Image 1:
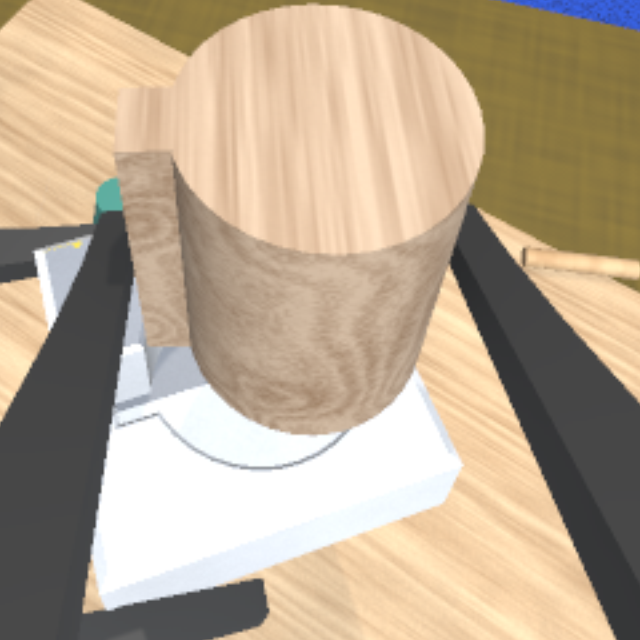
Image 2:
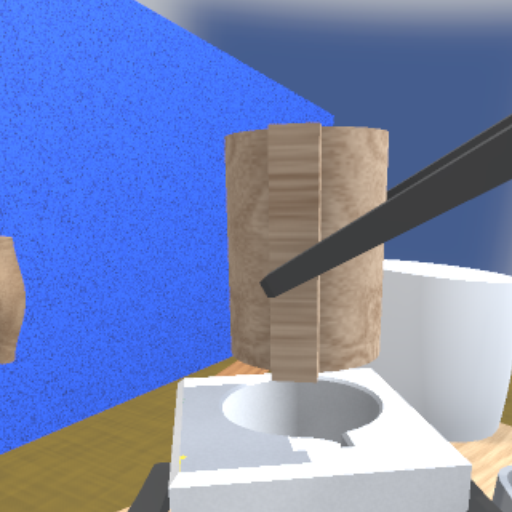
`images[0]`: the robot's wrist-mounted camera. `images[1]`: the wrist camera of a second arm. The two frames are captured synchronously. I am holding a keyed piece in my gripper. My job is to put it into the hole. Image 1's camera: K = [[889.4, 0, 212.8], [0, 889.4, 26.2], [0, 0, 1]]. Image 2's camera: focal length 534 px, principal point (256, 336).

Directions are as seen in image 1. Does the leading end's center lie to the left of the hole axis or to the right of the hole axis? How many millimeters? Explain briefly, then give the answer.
Leading end at (303, 314), hole at (257, 344)
Gap along the axis ≈ 12.0 mm
Pushed straight in, it lands at (299, 346)
Its miss has a component of 42.5 px to the right
Scale that way ≈ 5.65 px/mm
Offset = 42.5 / 5.65 = 7.5 mm
Answer: right, 7.5 mm
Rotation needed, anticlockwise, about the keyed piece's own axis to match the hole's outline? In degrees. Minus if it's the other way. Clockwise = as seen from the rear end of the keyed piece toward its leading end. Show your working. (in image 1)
Across its leading end, its midline runs from (167, 317) to (438, 311)
Matched to the hole, that would run from (172, 355) to (426, 276)
So it's rolled about 17° clockwise
Answer: 17
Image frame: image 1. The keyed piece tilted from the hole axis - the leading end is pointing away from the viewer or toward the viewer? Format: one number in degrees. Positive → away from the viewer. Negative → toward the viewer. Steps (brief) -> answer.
If it were straight, the keyed piece would be seen about 27° from end-on
It's seen about 27° from end-on
Its rear end leans 27 - 27 = 0°
Answer: 0
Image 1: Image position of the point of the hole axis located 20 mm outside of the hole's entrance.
(259, 289)
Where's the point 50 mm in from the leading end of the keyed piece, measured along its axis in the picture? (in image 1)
(321, 132)
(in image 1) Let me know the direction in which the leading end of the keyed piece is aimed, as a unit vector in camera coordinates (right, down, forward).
[0.03, 0.70, 0.72]
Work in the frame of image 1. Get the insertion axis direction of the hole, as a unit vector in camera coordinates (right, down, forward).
[0.02, 0.70, 0.71]
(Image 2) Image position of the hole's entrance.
(300, 401)
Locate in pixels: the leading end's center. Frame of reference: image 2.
(304, 349)
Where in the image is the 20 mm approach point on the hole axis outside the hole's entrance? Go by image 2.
(299, 326)
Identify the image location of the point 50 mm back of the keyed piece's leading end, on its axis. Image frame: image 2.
(305, 152)
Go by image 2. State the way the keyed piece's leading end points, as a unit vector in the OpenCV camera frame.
[0.02, 0.97, 0.26]
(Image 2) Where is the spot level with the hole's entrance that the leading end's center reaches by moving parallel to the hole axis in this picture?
(304, 391)
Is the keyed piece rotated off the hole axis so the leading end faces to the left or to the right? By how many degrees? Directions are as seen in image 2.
0 degrees
